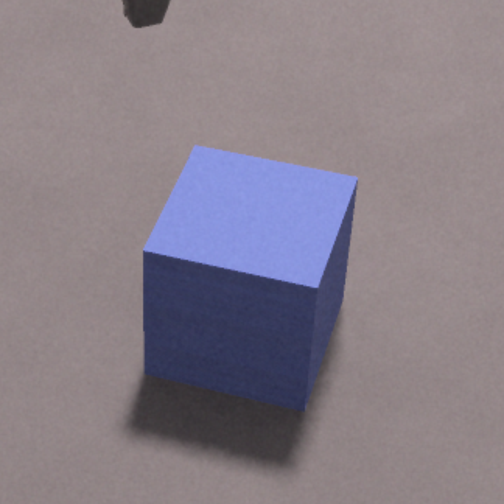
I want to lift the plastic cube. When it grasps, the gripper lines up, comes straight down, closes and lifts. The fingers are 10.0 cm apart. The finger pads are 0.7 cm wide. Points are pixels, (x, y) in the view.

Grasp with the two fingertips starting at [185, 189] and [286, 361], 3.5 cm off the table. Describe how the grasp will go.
It's held firmly, and lifts cleanly.
